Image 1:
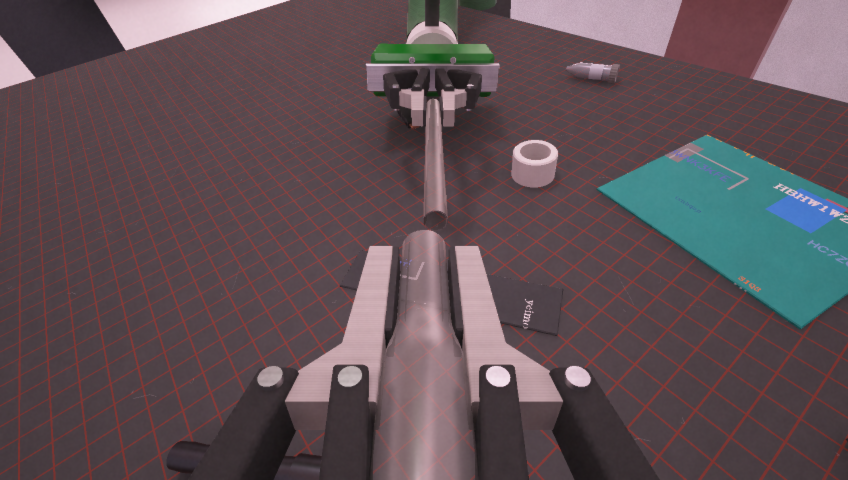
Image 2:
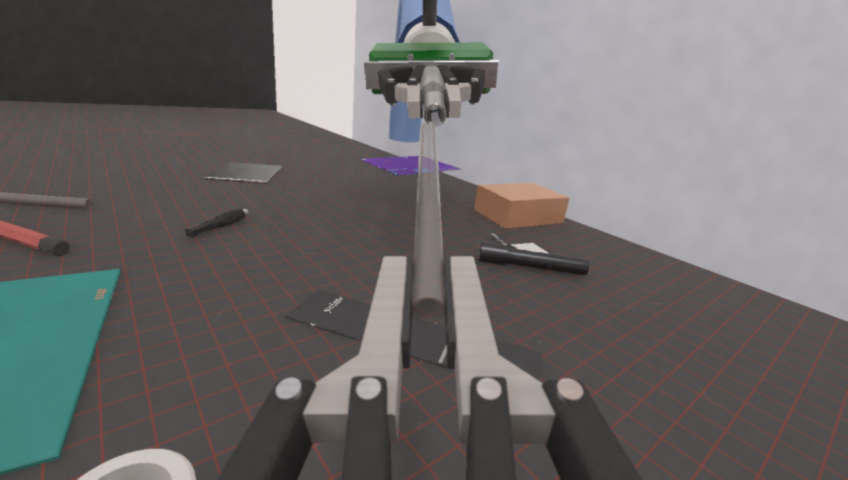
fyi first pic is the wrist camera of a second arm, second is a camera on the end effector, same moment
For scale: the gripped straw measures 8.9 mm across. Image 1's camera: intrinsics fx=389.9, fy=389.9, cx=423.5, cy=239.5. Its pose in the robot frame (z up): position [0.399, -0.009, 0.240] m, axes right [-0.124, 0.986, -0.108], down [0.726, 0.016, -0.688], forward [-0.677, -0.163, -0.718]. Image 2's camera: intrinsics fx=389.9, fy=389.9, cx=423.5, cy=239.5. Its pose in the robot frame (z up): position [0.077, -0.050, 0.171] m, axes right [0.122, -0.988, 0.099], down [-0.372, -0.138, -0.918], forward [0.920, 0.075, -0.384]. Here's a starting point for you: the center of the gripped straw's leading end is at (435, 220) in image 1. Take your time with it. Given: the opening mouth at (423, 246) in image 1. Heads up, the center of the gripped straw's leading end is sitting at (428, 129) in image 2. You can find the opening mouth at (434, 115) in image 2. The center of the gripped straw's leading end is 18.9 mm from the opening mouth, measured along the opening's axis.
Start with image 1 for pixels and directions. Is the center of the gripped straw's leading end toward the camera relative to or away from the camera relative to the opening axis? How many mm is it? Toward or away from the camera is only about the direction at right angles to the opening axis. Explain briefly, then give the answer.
Image 1: tip at (435, 220), opening at (423, 246)
Image 2: tip at (428, 129), opening at (434, 115)
Let g be the gap along the axis, d the offset away from image 1's camera, and s the offset to the right in image 1
s ≈ 4.1 mm
In image 1 it looks 9.3 mm out along the axis: 0.59 g - 0.8 d + 0.02 s = 9.3
In image 2 it looks 7.1 mm out along the axis: 0.27 g + 0.95 d - 0.13 s = 7.1
Solving: g = 19.1 mm, d = 2.6 mm
Final answer: 2.6 mm away

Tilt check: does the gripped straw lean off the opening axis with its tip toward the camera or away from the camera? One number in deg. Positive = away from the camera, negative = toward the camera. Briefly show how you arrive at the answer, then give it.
Tip at (435, 220)
50 mm back along its center line: (434, 163)
If it were straight, that would be at (433, 162)
The difference has a component of 0.7 px away from the camera
At about 2.01 px/mm, that's 0.7 / 2.01 = 0.3 mm
Its rear end leans asin(0.3 / 50) = 0° that way
Final answer: 0

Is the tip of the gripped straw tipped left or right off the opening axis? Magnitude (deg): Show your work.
Tip at (435, 220)
50 mm back along its center line: (434, 163)
If it were straight, that would be at (433, 162)
The difference has a component of 1.3 px right
At about 2.16 px/mm, that's 1.3 / 2.16 = 0.6 mm
Its rear end leans asin(0.6 / 50) = 1° that way, so its tip points left
Final answer: 1° left
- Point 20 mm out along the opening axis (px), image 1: (423, 213)
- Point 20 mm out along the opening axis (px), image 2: (435, 125)
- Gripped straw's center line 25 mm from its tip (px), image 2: (428, 145)
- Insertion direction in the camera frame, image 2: [0.00, -0.55, 0.83]
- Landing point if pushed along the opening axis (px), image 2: (427, 119)
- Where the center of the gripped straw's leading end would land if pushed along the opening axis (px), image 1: (437, 253)
